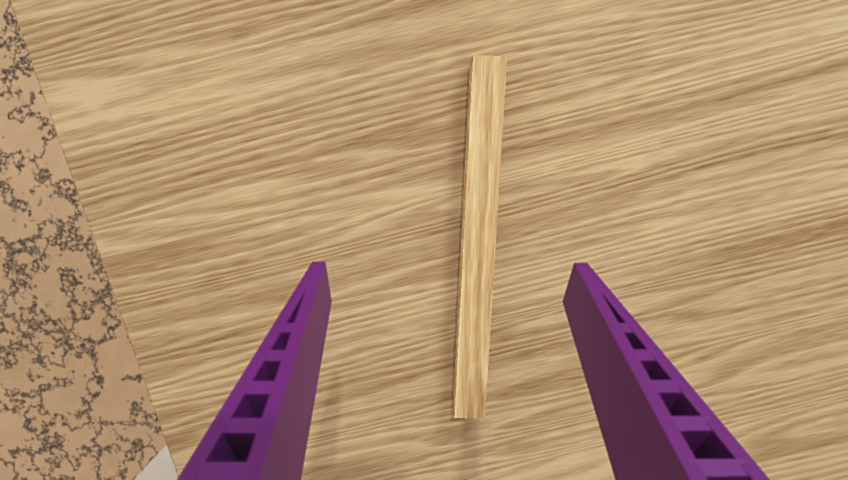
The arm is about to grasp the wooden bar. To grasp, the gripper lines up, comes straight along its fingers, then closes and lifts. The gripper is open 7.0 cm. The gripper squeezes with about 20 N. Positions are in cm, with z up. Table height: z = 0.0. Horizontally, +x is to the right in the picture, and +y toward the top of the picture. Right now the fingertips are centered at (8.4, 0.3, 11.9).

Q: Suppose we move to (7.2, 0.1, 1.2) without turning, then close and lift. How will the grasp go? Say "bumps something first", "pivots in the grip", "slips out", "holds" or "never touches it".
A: bumps something first

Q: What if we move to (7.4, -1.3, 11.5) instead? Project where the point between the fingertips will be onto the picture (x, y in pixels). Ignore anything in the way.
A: (413, 332)

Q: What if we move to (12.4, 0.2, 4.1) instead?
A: (520, 245)
